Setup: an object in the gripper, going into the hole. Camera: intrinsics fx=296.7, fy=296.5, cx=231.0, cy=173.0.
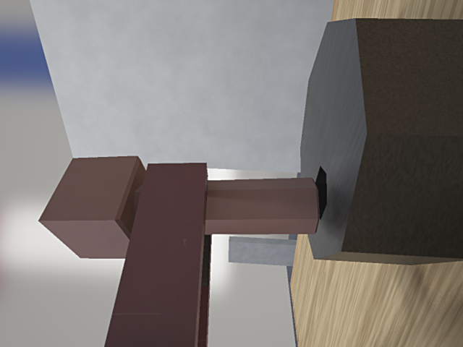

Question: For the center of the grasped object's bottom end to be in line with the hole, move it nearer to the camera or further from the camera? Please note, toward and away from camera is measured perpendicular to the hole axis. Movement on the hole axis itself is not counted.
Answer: Further

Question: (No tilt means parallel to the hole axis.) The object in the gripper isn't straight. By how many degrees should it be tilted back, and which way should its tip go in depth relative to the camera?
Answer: 3.6°, tip away from the camera

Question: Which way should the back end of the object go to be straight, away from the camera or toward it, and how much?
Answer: Toward the camera, 3.6 degrees.

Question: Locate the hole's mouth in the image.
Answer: (320, 192)

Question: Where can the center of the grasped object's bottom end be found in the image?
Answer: (315, 205)

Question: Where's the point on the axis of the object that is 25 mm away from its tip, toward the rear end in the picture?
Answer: (240, 206)

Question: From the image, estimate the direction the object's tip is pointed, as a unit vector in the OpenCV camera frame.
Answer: [0.99, -0.03, -0.12]

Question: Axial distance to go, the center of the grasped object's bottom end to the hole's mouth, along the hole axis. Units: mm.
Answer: 2.5 mm

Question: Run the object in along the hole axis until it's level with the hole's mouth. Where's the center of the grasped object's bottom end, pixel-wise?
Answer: (322, 205)

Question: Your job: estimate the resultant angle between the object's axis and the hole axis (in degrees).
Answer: 5.3
